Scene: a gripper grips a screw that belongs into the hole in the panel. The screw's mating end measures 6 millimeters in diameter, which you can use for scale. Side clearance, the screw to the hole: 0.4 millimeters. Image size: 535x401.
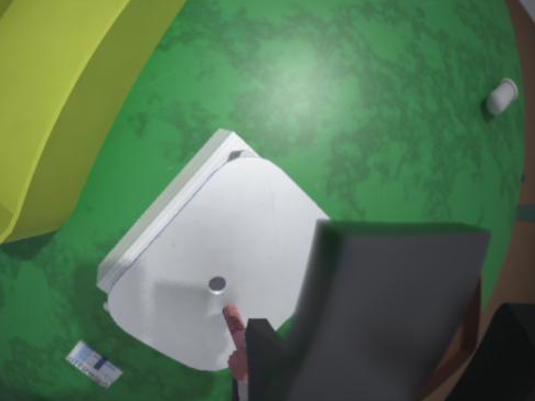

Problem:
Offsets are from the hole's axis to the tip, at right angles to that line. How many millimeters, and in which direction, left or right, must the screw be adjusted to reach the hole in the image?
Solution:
1 mm, left
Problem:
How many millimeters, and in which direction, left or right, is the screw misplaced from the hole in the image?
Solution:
1 mm, right
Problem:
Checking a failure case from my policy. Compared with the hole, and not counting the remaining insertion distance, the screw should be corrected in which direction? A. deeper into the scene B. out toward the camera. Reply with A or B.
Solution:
B
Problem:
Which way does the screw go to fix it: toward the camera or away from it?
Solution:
Toward the camera, 14 mm.
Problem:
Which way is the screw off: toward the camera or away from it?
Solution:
Away from the camera, 14 mm.
